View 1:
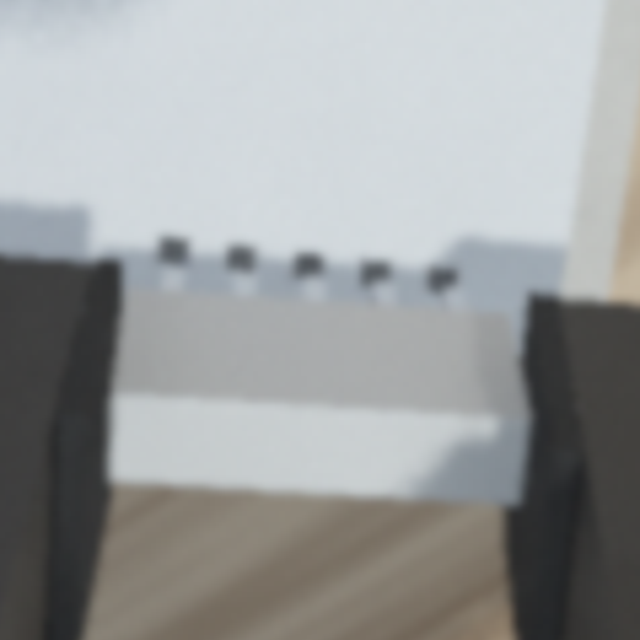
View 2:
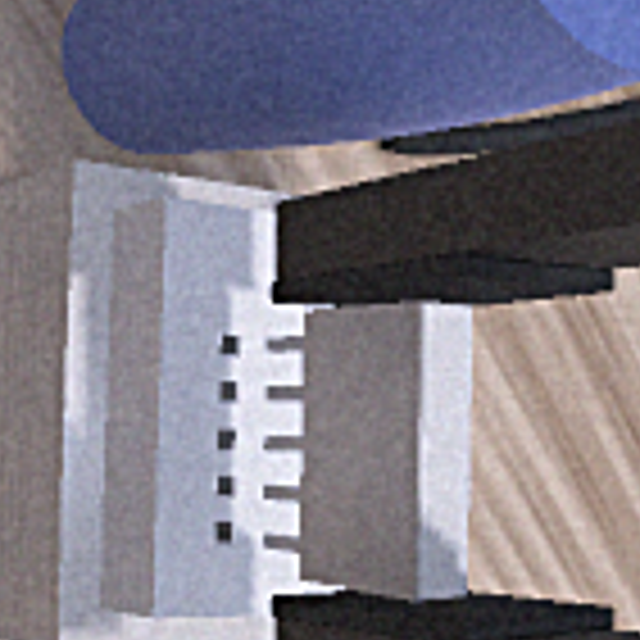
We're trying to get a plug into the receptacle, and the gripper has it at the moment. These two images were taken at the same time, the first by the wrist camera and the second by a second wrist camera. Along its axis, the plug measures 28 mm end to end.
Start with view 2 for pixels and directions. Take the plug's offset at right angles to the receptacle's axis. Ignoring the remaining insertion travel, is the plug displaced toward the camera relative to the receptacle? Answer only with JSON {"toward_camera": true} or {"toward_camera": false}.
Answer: {"toward_camera": false}
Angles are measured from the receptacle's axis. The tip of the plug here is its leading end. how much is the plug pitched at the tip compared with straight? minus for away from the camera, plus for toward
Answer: -2°
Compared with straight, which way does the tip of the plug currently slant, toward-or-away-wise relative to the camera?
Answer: Away from the camera
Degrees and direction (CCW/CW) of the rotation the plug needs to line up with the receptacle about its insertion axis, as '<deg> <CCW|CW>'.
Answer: 2 CW
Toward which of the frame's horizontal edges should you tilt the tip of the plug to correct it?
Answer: Toward the bottom edge
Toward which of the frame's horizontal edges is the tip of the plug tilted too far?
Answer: Toward the top edge
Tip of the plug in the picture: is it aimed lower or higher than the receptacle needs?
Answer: higher
